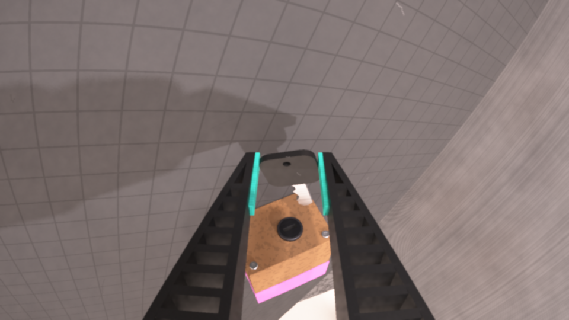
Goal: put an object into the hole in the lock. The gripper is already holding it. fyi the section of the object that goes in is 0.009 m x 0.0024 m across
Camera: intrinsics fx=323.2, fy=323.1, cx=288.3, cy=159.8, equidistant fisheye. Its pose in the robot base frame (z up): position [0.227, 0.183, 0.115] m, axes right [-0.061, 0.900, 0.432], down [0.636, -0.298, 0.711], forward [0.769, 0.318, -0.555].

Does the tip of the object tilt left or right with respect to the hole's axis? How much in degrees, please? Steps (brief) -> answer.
Tip at (305, 203)
50 mm back along its center line: (286, 161)
If it were straight, that would be at (310, 150)
The difference has a component of 23.4 px left
At about 2.07 px/mm, that's 23.4 / 2.07 = 11.3 mm
Its back end leans asin(11.3 / 50) = 13° that way, so its tip points right
So: 13 deg right
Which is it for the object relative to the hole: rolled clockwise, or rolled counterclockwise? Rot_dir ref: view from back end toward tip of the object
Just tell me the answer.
Clockwise
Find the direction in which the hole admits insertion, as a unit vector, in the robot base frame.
[1.00, 0.06, 0.00]
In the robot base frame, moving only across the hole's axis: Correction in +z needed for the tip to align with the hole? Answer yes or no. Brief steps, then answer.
Move right ≈ -9.4 mm, along [-0.05, 0.87, 0.49]
Move away from the camera ≈ -2.0 mm, along [-0.03, 0.49, -0.87]
z: -9.4 × 0.49 + -2.0 × -0.87 = -2.9 mm
So: No
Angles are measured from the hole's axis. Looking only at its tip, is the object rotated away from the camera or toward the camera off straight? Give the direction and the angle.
Away from the camera, 7°
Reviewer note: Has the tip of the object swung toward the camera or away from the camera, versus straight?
The tip has swung 7° away from the camera.
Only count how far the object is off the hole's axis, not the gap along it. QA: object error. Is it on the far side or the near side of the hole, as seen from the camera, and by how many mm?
Far side, 2.0 mm
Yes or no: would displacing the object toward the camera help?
Yes
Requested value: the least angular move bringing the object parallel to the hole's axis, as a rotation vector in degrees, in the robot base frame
[0, 0, -15]
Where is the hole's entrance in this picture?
(290, 227)
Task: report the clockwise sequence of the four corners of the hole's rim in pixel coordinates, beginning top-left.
(282, 228), (295, 223), (297, 227), (284, 232)
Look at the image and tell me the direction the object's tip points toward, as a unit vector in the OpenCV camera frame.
[0.23, 0.52, 0.83]
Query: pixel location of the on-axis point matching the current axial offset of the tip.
(290, 205)
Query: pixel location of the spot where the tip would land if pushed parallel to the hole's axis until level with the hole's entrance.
(303, 226)
